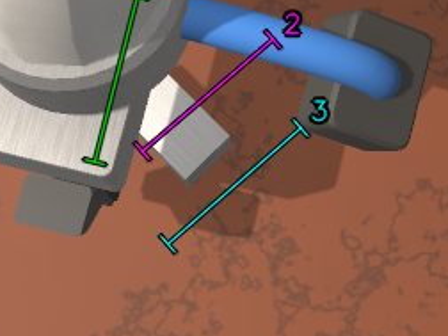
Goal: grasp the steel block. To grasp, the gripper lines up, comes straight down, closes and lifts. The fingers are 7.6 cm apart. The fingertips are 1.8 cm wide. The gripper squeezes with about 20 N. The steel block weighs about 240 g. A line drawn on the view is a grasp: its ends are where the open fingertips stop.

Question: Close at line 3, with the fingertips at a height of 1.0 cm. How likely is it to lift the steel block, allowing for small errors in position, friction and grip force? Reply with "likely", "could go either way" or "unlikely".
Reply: unlikely
